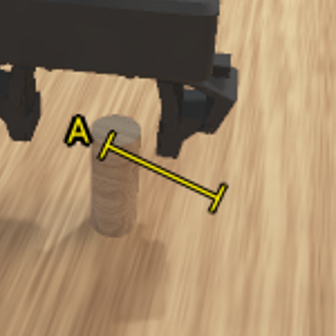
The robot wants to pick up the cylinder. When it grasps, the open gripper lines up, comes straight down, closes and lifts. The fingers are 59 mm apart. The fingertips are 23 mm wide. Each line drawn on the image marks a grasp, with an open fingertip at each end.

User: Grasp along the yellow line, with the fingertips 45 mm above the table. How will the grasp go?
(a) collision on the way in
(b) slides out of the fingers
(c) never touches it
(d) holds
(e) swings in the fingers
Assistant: a
